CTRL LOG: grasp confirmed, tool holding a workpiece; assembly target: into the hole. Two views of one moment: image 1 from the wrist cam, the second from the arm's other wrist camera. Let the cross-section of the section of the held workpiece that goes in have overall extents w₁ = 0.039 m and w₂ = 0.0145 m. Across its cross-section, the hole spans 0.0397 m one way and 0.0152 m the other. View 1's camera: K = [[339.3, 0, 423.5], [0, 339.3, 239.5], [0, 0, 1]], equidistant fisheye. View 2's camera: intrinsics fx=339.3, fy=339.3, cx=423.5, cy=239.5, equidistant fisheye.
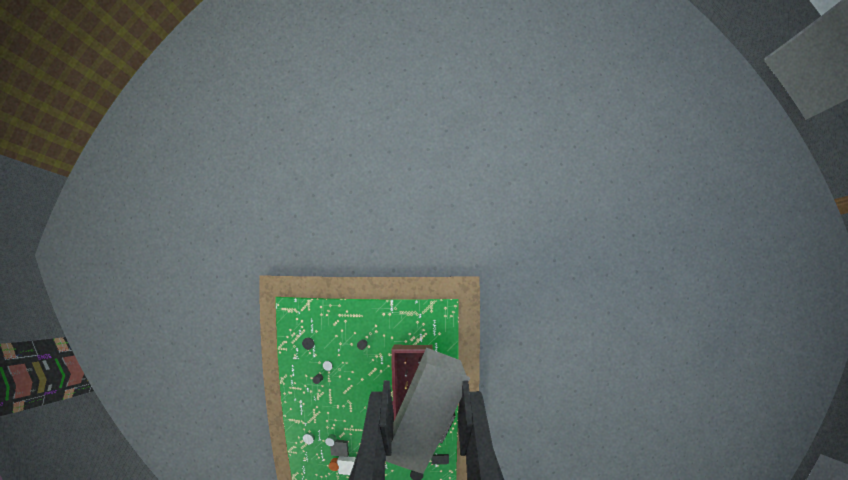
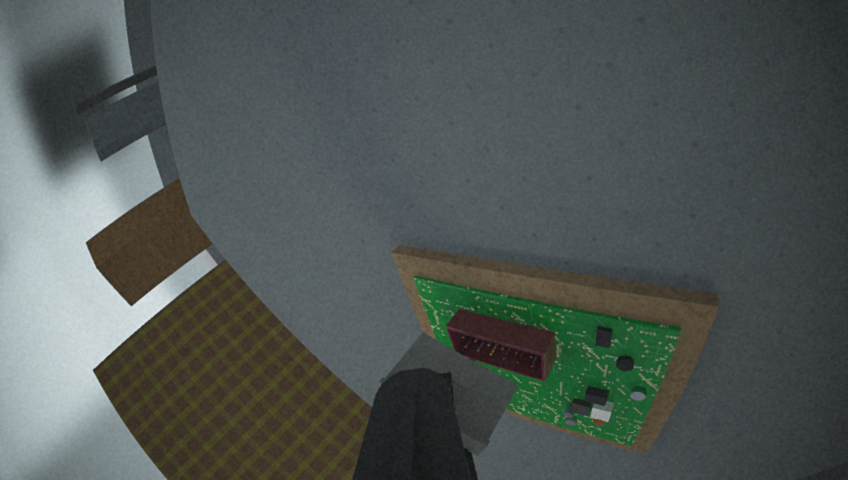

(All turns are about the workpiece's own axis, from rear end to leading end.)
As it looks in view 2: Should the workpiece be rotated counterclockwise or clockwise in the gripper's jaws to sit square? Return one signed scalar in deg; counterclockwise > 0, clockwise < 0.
22
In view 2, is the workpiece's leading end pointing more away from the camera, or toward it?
away
